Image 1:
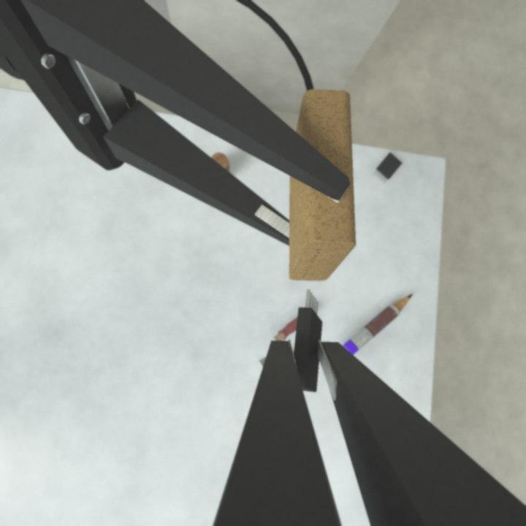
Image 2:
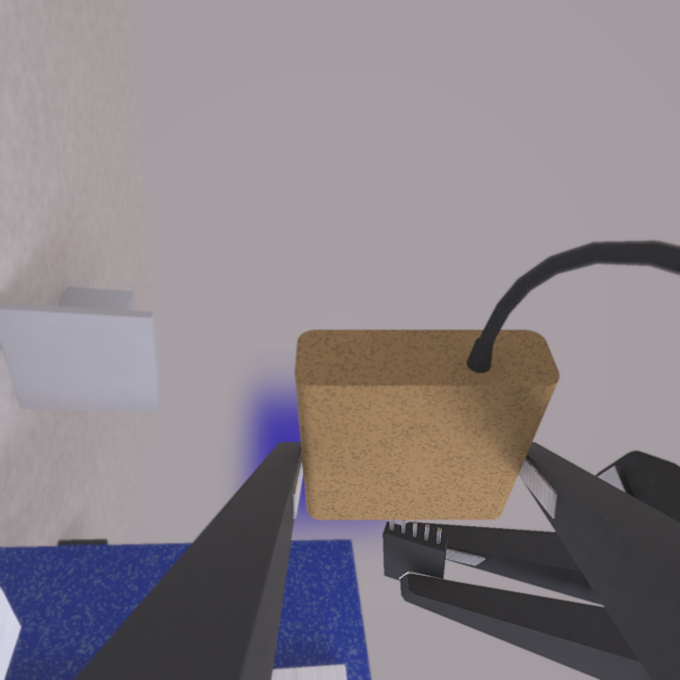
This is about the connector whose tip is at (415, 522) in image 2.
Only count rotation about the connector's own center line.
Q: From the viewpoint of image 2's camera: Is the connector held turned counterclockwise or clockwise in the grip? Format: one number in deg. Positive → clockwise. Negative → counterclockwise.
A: 20

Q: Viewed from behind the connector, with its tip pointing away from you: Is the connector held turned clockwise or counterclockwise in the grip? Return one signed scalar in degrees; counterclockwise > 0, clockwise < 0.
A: 20

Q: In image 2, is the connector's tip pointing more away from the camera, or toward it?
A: toward

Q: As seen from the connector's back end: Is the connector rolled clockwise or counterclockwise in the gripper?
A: counterclockwise
